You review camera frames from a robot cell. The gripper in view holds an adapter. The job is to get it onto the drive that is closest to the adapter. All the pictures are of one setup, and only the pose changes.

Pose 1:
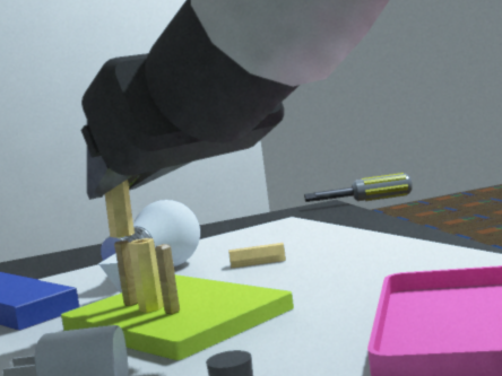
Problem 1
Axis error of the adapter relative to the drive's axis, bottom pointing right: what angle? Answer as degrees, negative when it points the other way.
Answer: -2
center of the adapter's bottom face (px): [122, 235]

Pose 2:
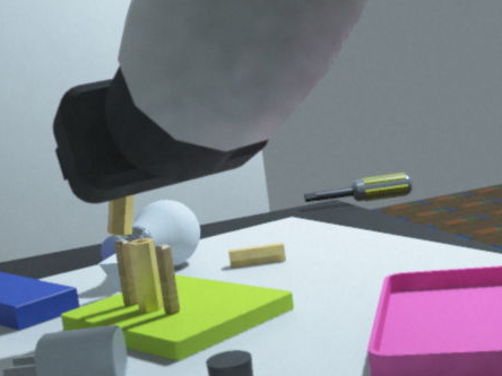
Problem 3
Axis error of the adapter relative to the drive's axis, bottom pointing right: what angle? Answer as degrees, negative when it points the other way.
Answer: -12
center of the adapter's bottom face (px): [119, 233]

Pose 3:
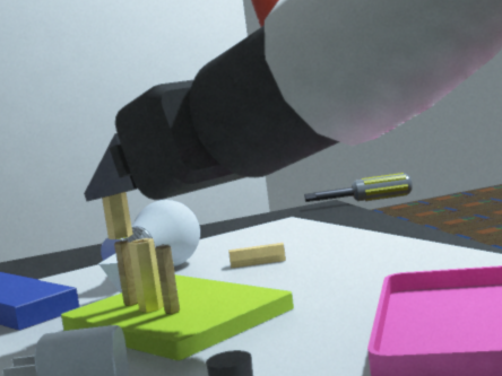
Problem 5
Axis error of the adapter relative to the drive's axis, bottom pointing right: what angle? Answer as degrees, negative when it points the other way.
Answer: 0
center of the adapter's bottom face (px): [120, 236]

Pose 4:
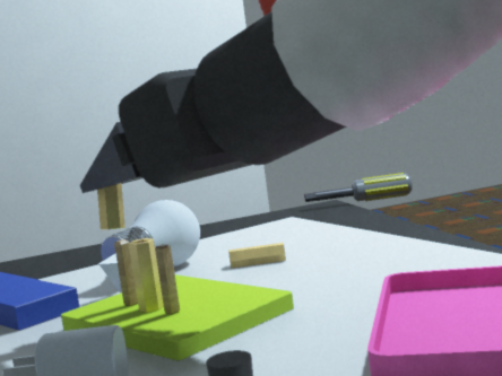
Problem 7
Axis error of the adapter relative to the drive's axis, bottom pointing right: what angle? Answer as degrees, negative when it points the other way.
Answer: -4
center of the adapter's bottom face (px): [112, 228]

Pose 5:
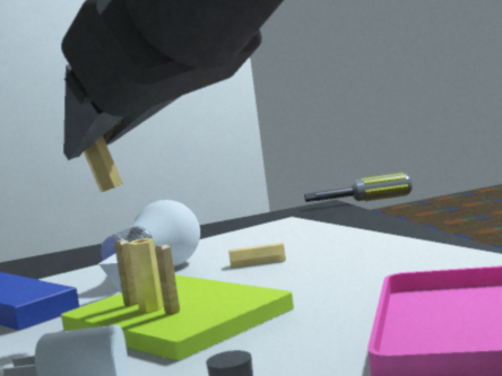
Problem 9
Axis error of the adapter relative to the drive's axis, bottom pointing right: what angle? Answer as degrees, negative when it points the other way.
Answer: 14
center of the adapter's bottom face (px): [112, 188]
